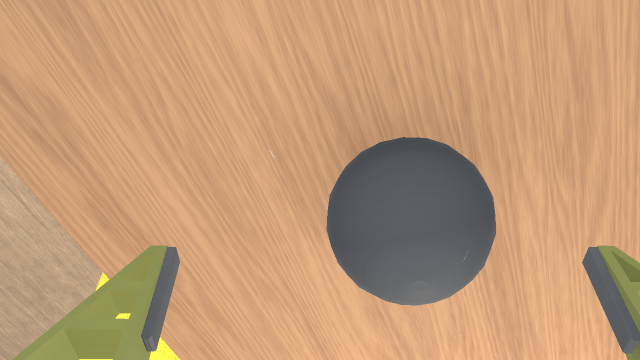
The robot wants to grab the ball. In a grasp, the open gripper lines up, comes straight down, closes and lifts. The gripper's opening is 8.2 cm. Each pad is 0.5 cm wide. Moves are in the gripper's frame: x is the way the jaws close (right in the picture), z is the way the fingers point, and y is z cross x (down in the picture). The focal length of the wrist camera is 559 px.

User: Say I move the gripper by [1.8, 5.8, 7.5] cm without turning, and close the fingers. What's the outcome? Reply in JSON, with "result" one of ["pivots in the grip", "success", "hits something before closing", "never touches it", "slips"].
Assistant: {"result": "success"}
